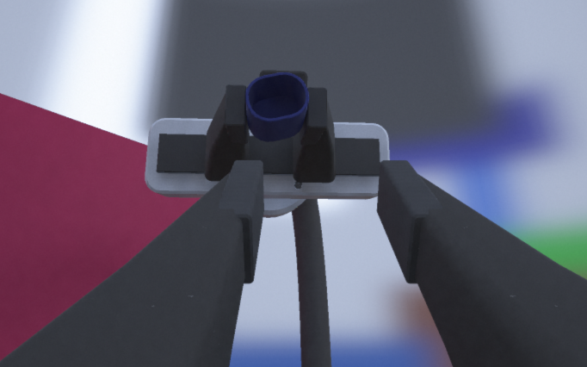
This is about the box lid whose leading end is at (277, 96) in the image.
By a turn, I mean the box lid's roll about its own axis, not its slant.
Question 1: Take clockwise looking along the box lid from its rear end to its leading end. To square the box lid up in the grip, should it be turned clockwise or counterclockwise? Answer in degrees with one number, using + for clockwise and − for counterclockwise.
-15.0
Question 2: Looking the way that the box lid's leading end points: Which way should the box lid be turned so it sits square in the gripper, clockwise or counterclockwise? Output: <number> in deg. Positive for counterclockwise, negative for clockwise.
15.0
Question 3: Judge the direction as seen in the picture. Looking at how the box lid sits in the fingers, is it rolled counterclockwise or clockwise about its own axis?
counterclockwise
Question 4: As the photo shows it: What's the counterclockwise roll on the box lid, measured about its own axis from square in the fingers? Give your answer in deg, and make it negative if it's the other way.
15.0
